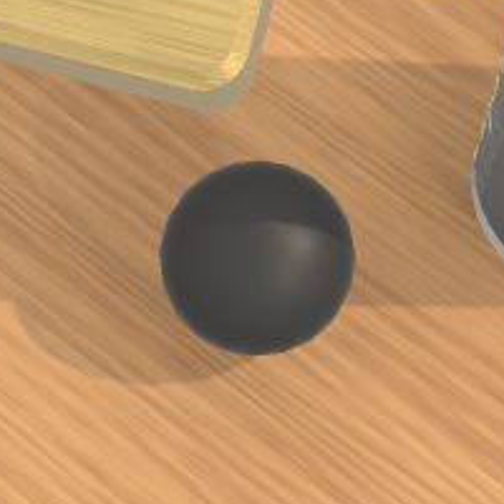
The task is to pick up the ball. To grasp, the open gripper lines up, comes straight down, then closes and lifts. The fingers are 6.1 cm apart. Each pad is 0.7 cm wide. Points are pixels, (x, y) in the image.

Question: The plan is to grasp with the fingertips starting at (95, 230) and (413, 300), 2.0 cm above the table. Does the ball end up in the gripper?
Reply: Yes.
